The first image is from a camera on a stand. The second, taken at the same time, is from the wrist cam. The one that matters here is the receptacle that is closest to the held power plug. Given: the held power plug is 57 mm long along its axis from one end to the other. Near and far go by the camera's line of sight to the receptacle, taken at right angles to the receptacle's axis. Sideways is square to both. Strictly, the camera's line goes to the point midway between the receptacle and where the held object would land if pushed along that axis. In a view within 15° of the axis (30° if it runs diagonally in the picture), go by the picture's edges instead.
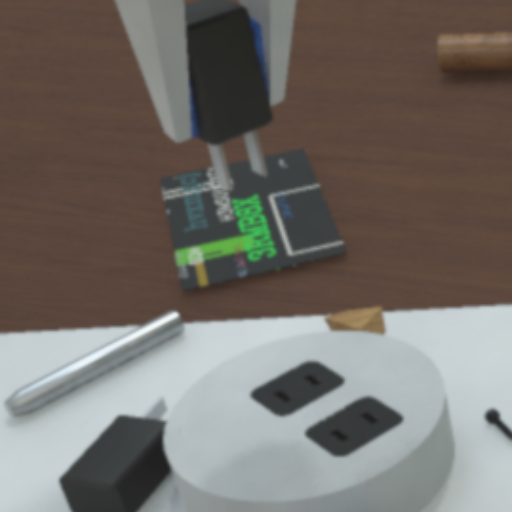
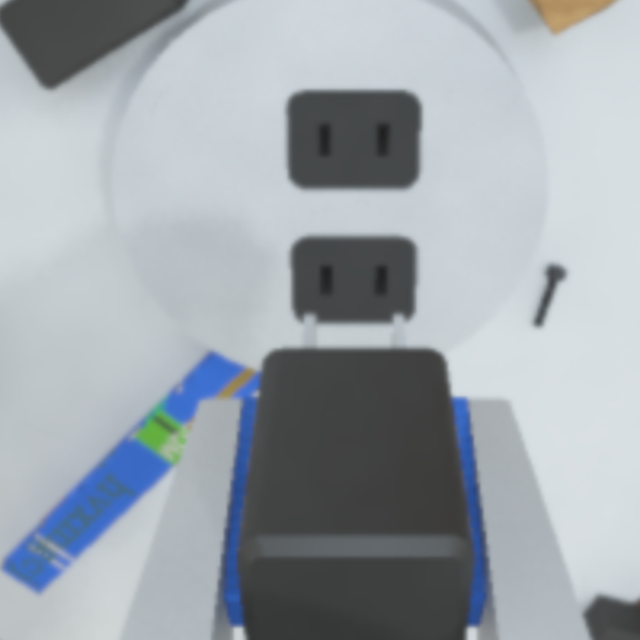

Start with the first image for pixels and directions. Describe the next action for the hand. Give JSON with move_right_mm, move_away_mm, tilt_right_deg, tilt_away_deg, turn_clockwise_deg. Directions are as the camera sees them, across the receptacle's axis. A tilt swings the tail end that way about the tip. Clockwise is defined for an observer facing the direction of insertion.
{"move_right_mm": 0.0, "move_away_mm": -0.2, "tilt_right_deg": 0, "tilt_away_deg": 0, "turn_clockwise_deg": 0}

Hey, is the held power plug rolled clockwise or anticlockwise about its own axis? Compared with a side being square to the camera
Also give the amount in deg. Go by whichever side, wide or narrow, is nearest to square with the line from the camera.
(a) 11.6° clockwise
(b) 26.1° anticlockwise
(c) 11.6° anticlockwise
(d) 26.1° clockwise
b

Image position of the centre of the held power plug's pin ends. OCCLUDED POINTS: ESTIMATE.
(243, 180)

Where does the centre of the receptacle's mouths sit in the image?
(297, 387)

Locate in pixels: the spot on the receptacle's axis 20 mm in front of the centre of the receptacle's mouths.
(285, 342)

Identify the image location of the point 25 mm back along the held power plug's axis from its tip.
(224, 108)

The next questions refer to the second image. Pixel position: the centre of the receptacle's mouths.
(353, 141)

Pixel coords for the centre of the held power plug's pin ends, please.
(354, 332)

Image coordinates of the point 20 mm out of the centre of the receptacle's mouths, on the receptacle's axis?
(353, 174)

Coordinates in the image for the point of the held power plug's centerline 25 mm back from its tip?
(354, 432)

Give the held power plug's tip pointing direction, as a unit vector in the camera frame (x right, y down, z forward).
[0.00, -0.58, 0.81]

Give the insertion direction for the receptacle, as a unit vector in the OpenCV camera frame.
[0.00, -0.58, 0.81]

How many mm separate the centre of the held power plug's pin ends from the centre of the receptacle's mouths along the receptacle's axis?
83.8 mm

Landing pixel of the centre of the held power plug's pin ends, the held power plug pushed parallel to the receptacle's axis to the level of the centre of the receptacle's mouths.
(354, 140)

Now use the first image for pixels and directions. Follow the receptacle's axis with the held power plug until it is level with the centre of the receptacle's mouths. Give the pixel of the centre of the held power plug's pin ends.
(297, 387)
